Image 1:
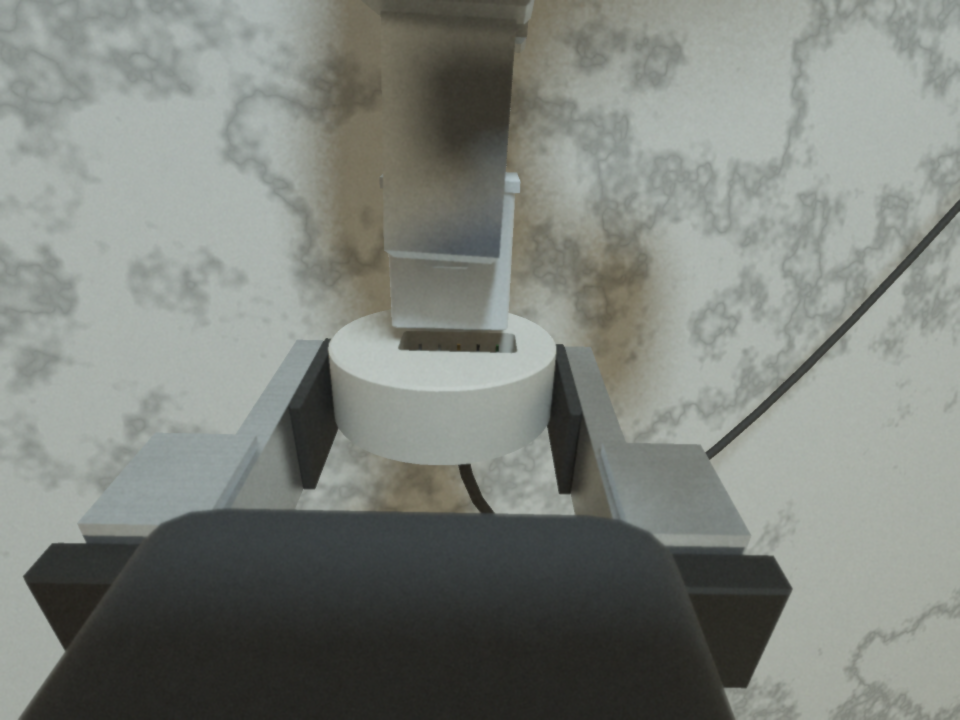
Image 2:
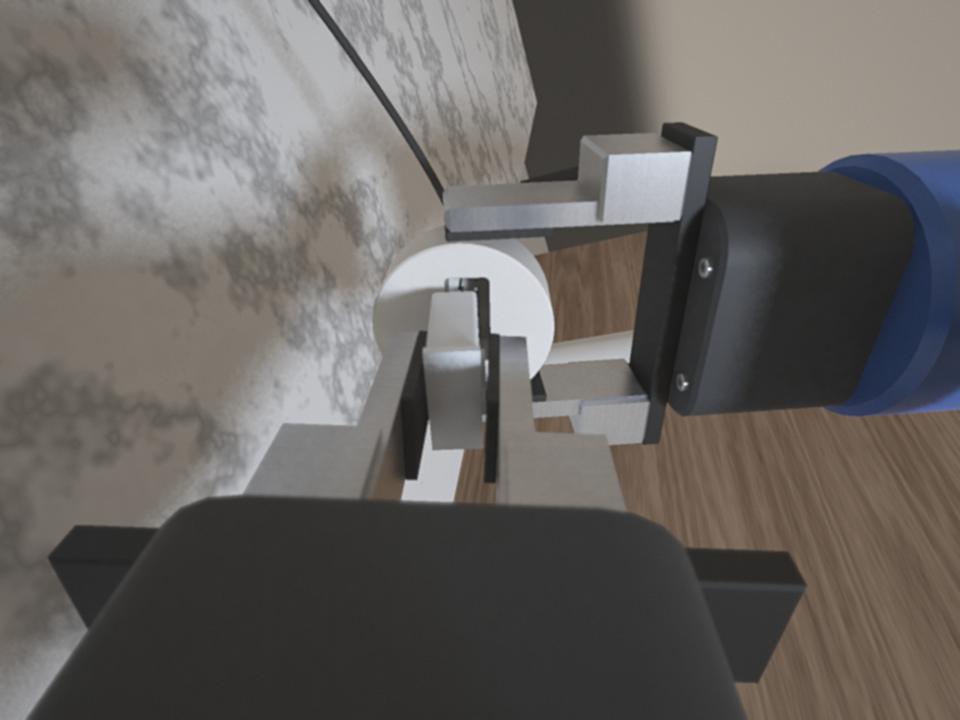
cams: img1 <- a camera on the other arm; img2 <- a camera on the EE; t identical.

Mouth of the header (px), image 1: (458, 341)
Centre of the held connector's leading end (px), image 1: (451, 319)
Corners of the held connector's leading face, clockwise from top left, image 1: (398, 308), (505, 311), (507, 331), (391, 327)
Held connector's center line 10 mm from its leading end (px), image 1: (451, 274)
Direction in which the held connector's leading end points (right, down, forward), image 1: [-0.03, 0.89, 0.45]
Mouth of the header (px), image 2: (468, 320)
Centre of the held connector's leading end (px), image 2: (456, 334)
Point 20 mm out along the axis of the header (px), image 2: (464, 362)
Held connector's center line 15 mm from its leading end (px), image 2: (455, 365)
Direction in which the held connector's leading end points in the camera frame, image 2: [-0.04, -0.53, 0.85]
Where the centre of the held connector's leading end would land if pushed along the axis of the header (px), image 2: (457, 326)
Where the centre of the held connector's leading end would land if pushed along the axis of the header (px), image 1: (451, 336)

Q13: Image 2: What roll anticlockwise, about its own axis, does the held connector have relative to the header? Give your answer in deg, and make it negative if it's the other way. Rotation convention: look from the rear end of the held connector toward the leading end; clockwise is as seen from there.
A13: 0

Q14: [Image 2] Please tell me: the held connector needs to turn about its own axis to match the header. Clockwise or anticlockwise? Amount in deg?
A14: 0°

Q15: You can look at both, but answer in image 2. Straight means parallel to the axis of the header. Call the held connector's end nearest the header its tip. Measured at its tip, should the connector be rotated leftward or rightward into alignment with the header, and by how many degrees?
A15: Rightward, 3°

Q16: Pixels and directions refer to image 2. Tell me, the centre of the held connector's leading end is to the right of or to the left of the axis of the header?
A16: Left

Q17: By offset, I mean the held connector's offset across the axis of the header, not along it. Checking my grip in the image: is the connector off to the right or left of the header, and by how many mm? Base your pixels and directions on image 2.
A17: Left, 2.8 mm

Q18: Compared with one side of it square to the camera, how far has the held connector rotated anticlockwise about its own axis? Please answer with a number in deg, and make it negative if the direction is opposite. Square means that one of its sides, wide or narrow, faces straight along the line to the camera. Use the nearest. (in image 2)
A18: 4

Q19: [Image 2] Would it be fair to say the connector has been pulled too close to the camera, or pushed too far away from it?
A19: pushed

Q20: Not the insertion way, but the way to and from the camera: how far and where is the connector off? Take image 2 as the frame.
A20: 2.2 mm too far from the camera

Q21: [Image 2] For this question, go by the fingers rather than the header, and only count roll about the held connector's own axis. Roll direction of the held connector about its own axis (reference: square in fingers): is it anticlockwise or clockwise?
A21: Anticlockwise

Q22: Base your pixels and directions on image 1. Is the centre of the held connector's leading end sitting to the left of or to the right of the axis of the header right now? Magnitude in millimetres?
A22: 1.6 mm left

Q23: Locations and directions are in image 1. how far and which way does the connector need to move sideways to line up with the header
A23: 1.6 mm right

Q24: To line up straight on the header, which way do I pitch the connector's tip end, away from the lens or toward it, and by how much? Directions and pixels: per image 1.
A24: Toward the lens, 3°

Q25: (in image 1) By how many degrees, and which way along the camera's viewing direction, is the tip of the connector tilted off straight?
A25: 3° away from the camera
